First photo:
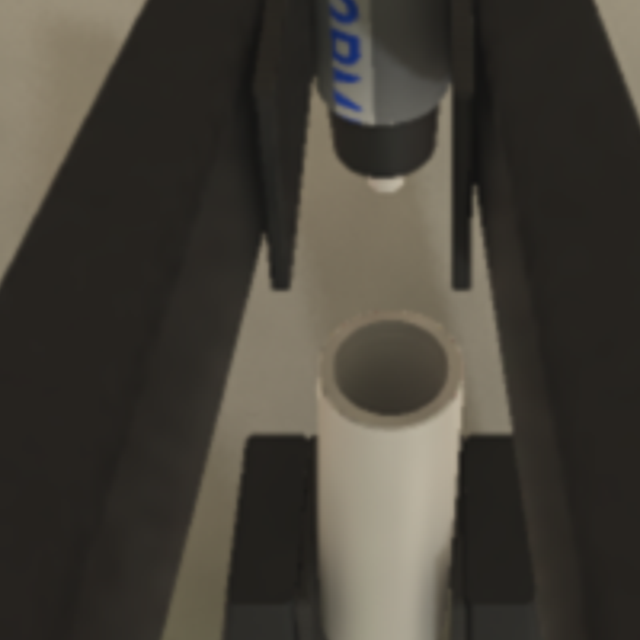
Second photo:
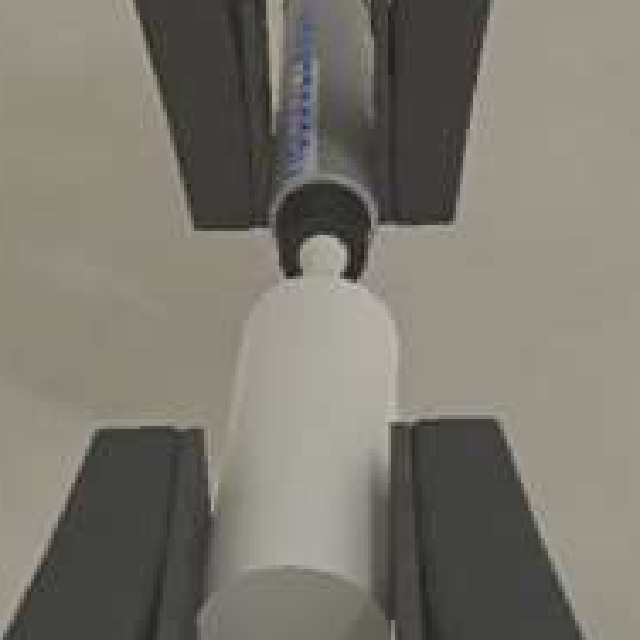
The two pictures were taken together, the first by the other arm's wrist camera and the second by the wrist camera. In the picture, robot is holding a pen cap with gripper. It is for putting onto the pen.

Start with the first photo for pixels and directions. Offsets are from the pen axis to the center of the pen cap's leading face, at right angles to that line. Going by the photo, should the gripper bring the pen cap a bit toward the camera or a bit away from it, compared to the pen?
A bit away from the camera, 6 mm.
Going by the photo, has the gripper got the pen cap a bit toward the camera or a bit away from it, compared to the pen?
A bit toward the camera, 6 mm.
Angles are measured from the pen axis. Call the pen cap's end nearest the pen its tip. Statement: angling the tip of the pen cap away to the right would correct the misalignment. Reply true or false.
false
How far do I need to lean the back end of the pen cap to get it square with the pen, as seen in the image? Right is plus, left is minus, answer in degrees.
2°
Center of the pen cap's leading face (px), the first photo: [390, 366]
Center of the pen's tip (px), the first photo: [386, 180]
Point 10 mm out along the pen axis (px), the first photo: [388, 246]
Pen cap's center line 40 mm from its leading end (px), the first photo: [384, 578]
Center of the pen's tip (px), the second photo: [322, 280]
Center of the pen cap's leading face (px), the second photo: [320, 341]
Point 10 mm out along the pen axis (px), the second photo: [321, 325]
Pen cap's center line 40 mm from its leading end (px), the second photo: [297, 593]
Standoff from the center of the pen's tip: 22 mm
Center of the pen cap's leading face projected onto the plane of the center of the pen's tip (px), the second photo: [322, 236]
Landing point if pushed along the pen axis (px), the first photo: [386, 221]
